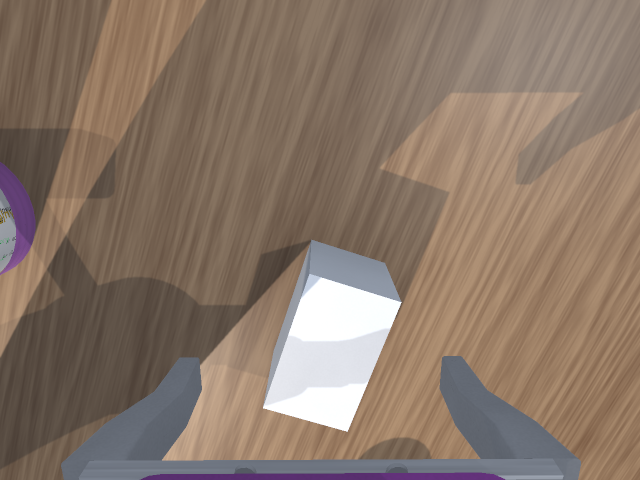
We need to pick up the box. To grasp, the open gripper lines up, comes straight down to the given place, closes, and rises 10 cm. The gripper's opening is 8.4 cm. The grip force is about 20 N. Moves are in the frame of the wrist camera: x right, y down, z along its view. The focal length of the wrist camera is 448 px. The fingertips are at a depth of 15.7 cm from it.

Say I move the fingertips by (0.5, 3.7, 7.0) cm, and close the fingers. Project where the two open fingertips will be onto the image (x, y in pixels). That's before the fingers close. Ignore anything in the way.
(248, 405) and (414, 405)

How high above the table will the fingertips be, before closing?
2.2 cm

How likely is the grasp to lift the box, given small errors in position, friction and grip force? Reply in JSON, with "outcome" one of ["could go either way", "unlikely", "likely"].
{"outcome": "unlikely"}

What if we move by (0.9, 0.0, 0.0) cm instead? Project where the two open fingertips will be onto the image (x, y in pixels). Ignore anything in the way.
(227, 374) and (467, 373)

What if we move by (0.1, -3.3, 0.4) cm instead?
(207, 278) and (440, 277)

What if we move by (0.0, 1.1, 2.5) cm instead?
(217, 383) and (424, 382)

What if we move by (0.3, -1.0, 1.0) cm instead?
(215, 340) and (441, 339)
